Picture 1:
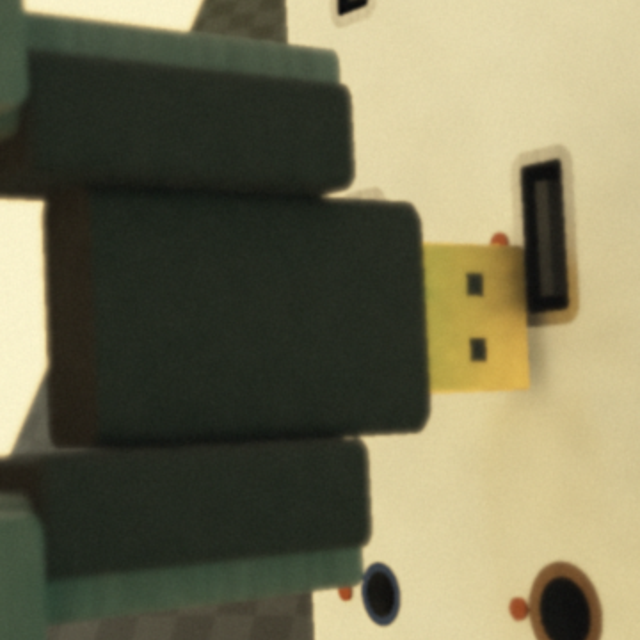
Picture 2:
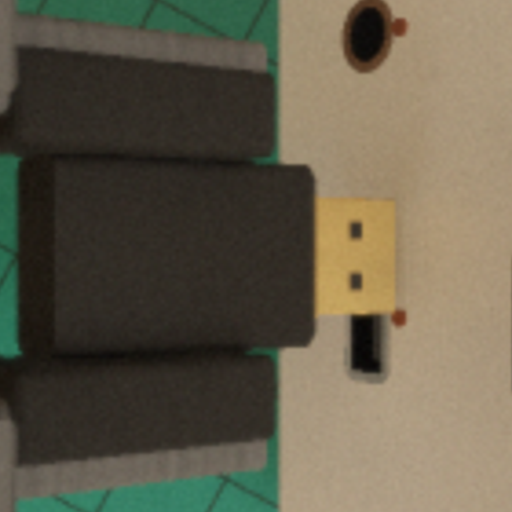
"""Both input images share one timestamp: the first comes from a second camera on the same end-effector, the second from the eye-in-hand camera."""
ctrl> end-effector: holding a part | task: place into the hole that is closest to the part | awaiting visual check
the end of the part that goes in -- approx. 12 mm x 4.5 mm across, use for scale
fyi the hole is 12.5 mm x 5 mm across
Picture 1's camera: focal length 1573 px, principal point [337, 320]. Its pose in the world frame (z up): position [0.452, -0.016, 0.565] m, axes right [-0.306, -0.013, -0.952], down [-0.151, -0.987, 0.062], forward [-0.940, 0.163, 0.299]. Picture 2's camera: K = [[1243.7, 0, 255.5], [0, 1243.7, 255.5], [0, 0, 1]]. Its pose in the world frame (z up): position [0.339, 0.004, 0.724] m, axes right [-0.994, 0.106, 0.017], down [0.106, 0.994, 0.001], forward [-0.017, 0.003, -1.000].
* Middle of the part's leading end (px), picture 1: [509, 319]
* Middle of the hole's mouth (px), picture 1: [544, 236]
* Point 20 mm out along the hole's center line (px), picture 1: [351, 228]
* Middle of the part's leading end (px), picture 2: [382, 255]
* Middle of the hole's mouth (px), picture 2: [366, 315]
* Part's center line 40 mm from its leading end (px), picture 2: [45, 255]
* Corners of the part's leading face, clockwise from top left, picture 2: [368, 200], [396, 199], [396, 312], [368, 311]
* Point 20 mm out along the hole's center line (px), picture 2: [218, 321]
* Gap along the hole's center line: 1 mm
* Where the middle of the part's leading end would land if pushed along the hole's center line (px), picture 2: [389, 256]
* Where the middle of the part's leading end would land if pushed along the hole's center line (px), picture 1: [518, 319]
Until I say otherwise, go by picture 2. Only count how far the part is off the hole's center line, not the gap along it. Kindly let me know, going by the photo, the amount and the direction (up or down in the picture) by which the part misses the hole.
Up, 6 mm
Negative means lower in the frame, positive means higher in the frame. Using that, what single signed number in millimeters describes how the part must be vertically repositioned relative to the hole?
-6 mm
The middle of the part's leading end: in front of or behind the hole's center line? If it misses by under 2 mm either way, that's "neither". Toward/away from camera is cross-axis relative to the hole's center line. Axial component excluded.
In front
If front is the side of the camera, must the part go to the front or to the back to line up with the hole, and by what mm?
To the back, 4 mm.
